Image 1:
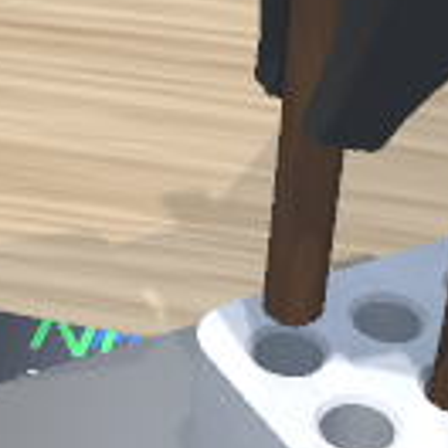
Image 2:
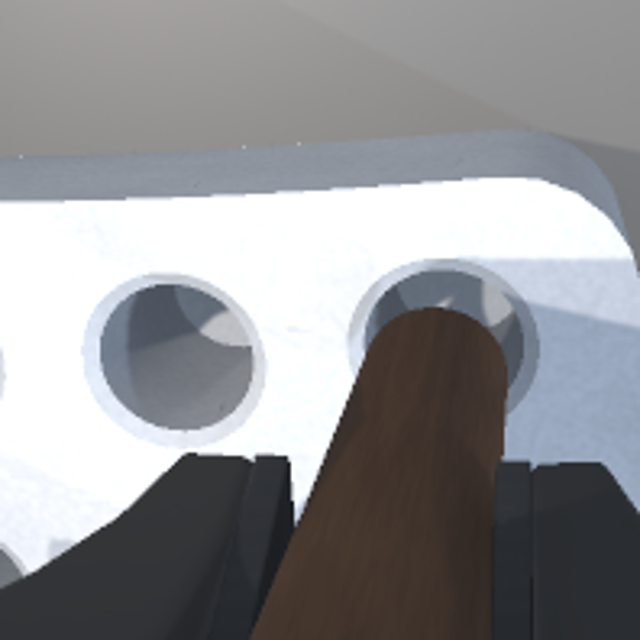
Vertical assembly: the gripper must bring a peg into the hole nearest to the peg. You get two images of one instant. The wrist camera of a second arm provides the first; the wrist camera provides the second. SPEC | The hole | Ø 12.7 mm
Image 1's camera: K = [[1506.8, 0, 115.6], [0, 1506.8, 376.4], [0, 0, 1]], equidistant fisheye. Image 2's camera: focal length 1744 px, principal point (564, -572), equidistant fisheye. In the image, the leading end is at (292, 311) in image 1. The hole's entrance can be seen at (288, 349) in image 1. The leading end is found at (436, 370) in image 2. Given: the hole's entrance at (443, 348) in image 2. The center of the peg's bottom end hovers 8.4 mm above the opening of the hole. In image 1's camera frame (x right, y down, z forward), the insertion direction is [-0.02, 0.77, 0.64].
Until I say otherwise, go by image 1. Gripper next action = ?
It's lined up and straight, so push it straight in.
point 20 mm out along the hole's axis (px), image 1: (300, 255)
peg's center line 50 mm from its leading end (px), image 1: (321, 51)
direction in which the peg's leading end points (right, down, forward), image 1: [-0.02, 0.77, 0.64]
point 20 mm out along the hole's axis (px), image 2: (427, 415)
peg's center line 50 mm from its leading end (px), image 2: (379, 623)
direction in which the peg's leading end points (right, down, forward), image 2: [-0.02, 0.28, 0.96]
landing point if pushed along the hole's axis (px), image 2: (442, 345)
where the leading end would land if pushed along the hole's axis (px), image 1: (287, 349)
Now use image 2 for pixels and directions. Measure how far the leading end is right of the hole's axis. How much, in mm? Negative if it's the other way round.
-0.1
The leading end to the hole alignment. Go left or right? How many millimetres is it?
right, 0.1 mm
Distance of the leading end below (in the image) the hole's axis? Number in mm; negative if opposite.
-0.3
